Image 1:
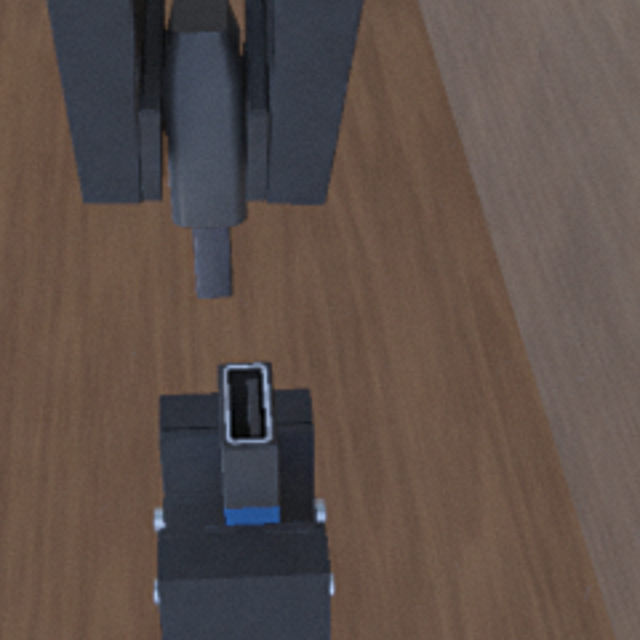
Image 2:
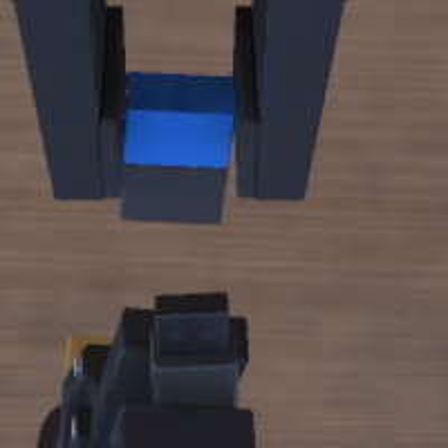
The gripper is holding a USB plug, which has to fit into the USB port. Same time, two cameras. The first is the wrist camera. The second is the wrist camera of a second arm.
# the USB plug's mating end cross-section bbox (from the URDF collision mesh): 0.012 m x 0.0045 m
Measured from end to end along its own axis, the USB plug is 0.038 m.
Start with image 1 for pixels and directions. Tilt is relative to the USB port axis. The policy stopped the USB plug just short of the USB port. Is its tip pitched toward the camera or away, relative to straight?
Its tip is pitched toward the camera.

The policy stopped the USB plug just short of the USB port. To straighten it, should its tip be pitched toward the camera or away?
Its tip should be pitched away from the camera.

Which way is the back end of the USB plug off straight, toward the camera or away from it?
Away from the camera, by 6°.

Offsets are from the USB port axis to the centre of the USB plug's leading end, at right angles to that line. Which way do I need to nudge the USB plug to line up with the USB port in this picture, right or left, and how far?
Right, 3.3 mm

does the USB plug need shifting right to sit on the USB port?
yes

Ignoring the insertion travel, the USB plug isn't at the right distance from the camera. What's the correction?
Bring it closer to the camera.
